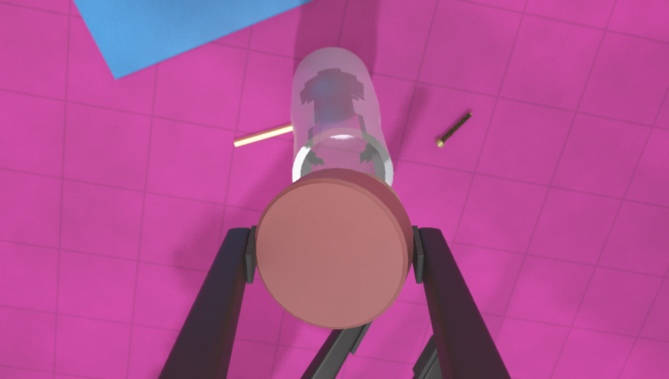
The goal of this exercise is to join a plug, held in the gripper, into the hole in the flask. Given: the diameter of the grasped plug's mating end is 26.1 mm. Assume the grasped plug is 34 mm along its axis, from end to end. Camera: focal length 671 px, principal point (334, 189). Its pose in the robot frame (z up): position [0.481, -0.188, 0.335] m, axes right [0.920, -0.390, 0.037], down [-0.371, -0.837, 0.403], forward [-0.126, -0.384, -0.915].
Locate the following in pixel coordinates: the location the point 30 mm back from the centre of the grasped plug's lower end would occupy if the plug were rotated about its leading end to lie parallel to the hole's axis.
(368, 272)
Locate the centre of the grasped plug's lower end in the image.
(359, 215)
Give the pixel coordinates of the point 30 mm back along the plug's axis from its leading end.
(332, 251)
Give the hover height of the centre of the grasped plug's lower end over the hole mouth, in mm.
26.6 mm
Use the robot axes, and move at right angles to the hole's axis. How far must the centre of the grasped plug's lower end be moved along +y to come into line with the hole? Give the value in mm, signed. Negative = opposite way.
2.2
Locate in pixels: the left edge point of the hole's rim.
(300, 181)
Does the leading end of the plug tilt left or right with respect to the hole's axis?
right
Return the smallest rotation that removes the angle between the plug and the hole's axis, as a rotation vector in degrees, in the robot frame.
[15, 11, 0]
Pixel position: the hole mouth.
(342, 175)
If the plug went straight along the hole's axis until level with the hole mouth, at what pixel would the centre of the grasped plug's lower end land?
(353, 178)
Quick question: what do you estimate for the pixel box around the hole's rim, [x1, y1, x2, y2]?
[300, 135, 385, 214]
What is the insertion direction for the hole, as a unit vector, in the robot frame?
[0.00, 0.00, -1.00]
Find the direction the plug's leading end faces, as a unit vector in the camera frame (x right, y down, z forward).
[0.25, -0.24, 0.94]
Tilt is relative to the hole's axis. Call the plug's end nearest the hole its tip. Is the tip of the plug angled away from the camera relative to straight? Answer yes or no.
yes
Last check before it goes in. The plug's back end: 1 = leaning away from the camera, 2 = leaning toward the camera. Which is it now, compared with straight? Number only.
2
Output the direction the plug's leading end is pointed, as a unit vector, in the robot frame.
[0.20, -0.26, -0.95]
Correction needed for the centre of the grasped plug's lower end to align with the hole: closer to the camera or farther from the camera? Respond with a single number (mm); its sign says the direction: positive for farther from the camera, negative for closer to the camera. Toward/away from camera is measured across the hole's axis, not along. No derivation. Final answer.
-1.4
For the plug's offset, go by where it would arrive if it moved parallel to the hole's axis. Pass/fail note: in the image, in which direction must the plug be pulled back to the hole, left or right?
Left
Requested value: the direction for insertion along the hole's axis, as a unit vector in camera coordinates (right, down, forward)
[-0.04, -0.40, 0.91]
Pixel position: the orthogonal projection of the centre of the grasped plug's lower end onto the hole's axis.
(347, 212)
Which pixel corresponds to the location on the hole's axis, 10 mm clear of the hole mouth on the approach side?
(344, 188)
